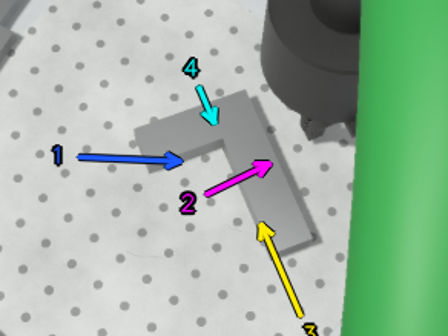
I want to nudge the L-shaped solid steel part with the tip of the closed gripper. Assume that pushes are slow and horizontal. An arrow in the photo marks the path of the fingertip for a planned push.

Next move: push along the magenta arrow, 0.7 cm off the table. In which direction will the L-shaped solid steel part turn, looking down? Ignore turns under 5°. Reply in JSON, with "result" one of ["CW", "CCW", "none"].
{"result": "CCW"}
